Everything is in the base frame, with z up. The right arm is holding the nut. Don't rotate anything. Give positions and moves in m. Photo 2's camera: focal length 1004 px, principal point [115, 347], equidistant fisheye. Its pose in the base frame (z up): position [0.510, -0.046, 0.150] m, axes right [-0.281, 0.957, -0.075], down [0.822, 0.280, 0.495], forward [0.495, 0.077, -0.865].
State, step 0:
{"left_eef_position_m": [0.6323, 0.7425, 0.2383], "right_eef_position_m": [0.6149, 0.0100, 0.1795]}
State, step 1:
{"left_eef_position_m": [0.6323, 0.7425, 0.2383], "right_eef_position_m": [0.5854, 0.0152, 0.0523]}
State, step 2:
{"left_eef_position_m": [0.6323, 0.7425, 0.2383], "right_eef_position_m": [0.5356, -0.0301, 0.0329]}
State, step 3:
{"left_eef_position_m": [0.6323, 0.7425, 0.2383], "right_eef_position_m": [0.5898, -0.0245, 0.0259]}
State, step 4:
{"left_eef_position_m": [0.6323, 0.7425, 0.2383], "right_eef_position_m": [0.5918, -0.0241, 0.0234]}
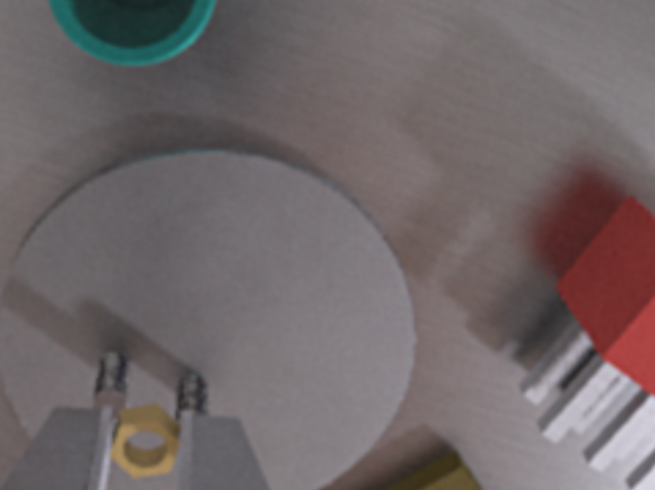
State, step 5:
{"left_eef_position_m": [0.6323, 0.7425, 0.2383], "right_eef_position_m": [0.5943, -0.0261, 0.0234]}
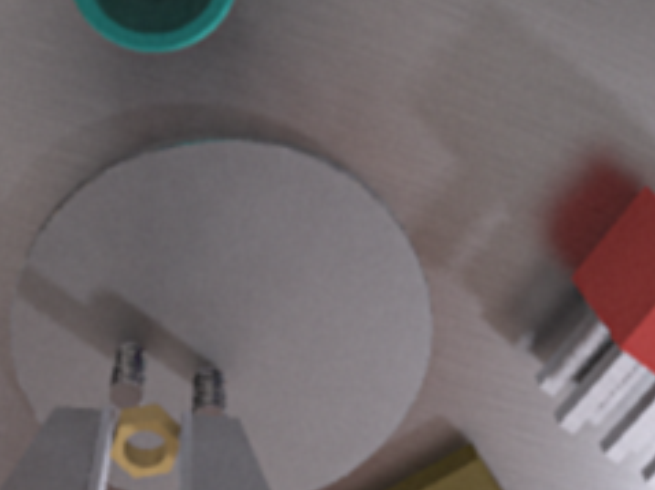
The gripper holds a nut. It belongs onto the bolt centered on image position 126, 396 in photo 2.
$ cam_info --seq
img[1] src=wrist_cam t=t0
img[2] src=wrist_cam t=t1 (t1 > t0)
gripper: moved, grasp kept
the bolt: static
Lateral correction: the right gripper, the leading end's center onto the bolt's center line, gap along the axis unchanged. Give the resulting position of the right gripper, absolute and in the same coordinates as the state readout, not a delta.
[0.5954, -0.0296, 0.0234]
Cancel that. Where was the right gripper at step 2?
[0.5356, -0.0301, 0.0329]
